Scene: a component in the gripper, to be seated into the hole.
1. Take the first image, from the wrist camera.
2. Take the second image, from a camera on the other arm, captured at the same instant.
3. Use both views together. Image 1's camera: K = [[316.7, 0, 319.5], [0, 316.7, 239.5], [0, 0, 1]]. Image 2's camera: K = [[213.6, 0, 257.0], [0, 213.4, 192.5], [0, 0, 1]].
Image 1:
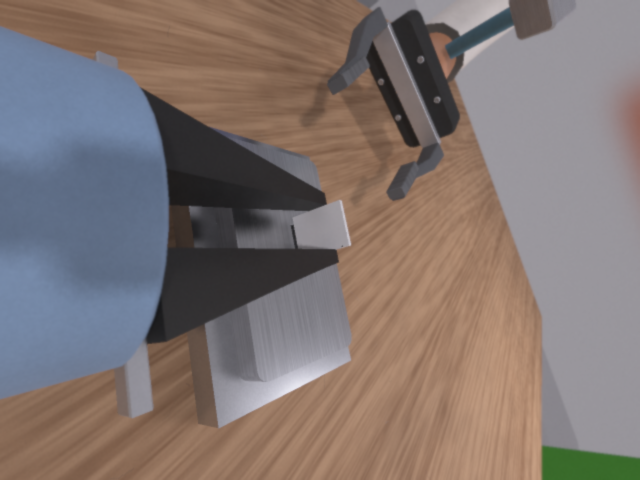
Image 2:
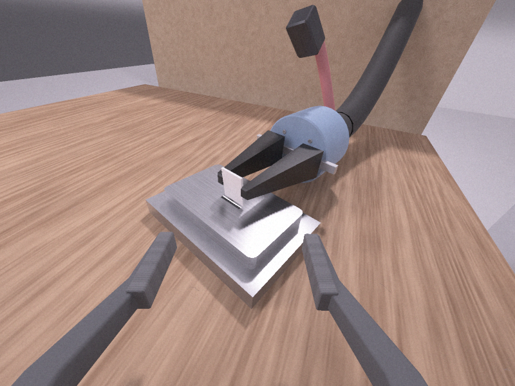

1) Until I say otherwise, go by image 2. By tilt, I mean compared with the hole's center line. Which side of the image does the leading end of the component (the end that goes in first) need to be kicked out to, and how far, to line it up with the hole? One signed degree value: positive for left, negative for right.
5°

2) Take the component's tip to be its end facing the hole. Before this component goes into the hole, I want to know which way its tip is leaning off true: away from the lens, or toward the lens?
Away from the lens

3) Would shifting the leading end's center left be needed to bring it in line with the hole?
yes

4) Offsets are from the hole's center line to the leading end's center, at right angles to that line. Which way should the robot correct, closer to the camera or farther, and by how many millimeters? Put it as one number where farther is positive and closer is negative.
+1 mm

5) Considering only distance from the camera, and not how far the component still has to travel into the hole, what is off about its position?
It is too close to the camera
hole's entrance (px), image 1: (296, 245)
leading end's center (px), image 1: (297, 238)
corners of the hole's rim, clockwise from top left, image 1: (290, 224), (294, 225), (301, 266), (298, 266)
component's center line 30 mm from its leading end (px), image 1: (342, 223)
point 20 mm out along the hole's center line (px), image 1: (322, 236)
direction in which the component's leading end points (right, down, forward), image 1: [-0.81, 0.25, 0.54]
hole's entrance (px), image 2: (230, 202)
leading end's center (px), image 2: (234, 200)
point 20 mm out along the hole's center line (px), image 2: (230, 185)
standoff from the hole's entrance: 3 mm
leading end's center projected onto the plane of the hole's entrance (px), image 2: (234, 202)
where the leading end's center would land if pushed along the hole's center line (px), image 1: (293, 239)
